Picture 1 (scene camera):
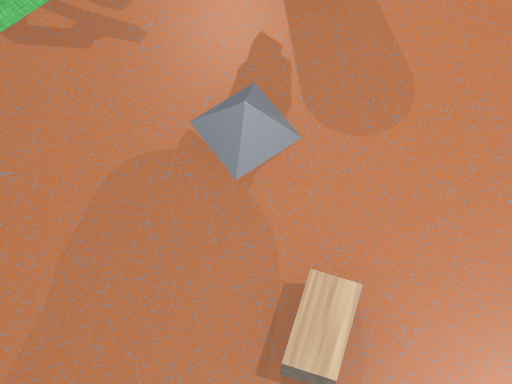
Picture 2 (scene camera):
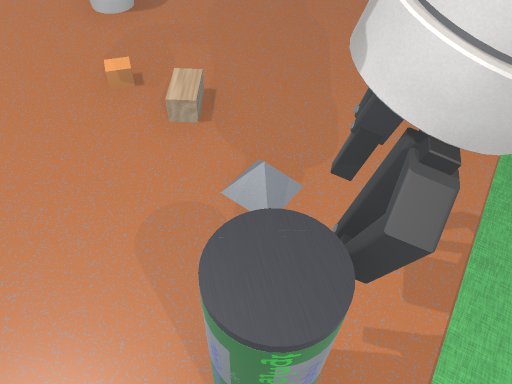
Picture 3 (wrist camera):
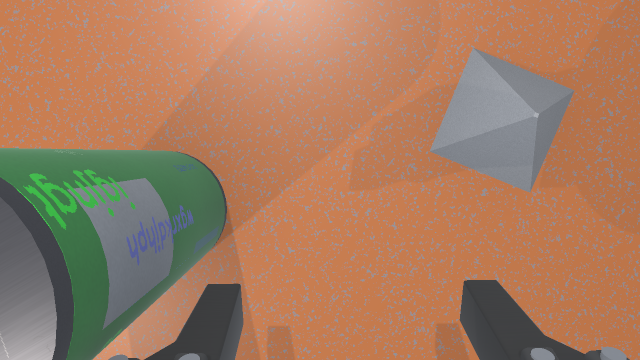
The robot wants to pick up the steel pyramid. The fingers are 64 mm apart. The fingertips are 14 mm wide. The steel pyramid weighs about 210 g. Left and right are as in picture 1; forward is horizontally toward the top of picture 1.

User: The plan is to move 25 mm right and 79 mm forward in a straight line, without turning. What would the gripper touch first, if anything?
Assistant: The can
